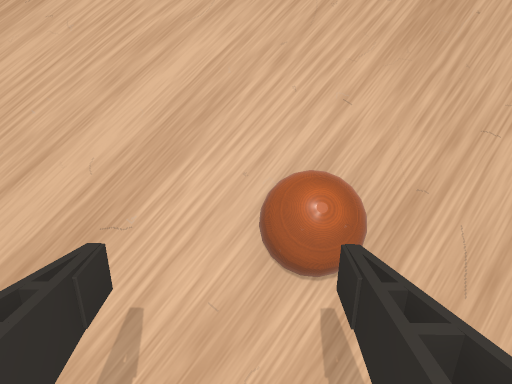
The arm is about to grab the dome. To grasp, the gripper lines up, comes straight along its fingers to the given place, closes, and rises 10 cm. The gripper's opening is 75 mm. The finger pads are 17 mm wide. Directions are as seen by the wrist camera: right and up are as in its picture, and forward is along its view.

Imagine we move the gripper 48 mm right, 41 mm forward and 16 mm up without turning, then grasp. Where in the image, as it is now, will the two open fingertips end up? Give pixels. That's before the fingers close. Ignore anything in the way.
(255, 209) and (420, 210)

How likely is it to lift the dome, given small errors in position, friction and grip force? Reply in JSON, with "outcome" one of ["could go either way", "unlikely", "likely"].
{"outcome": "likely"}
